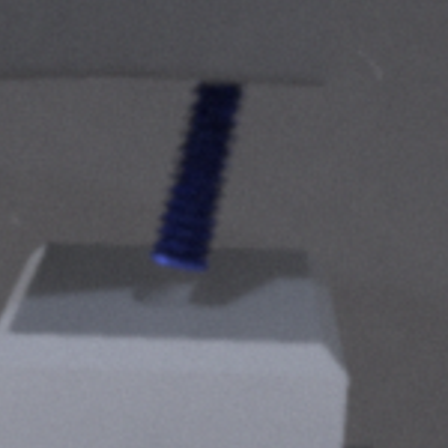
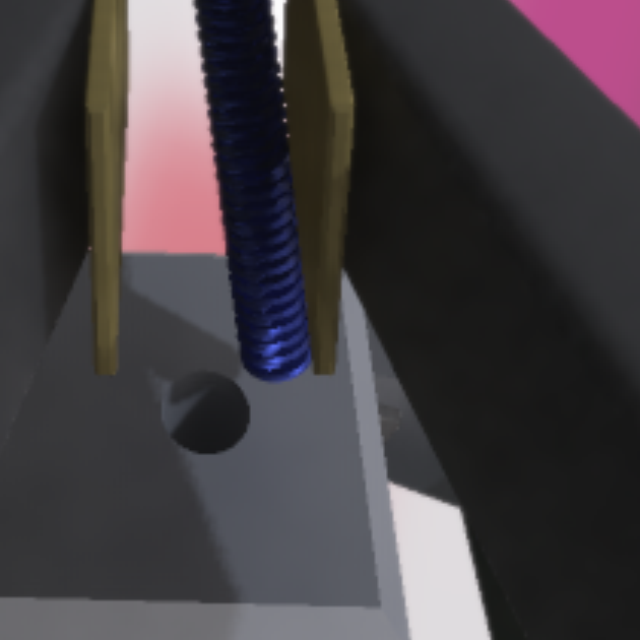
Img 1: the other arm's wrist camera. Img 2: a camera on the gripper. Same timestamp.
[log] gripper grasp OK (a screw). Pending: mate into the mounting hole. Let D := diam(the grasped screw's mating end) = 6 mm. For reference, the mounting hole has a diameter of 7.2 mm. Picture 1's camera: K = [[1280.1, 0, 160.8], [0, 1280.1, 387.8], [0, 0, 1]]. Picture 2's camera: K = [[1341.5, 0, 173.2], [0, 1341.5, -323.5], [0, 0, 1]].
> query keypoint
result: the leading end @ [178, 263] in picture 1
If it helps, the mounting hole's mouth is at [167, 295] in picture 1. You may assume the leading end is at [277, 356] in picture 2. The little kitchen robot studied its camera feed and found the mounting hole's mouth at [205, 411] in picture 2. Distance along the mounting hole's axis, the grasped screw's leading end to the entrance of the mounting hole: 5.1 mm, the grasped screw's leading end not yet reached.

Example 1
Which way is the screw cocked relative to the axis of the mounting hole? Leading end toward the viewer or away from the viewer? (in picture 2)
toward

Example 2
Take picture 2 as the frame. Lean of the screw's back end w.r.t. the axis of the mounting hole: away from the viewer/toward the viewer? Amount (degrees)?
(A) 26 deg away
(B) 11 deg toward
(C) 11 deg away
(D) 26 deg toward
C

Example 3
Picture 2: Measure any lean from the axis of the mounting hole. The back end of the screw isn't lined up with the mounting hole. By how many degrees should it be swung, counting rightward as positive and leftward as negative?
+11°

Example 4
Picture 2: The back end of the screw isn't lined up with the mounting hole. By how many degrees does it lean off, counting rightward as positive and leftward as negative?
-11°

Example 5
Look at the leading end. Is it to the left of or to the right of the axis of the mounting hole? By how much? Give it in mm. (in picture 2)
5.2 mm right

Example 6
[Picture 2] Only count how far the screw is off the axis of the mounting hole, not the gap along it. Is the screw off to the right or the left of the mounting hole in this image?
The right

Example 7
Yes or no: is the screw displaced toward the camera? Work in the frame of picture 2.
No

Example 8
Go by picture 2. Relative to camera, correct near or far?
Near
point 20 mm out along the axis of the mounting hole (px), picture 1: [170, 96]
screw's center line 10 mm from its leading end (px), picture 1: [203, 160]
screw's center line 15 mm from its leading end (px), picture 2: [256, 193]
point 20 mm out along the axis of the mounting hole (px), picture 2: [219, 234]
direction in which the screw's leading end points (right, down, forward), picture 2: [0.12, 0.96, 0.25]
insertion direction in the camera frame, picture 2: [-0.04, 0.89, 0.45]
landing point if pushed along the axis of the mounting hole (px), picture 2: [272, 398]
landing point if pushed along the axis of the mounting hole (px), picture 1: [177, 314]

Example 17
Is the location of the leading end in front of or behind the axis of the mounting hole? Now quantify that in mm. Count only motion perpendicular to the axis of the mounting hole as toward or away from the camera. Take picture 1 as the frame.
5.5 mm in front

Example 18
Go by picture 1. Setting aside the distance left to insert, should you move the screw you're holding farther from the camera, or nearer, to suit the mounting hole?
Farther
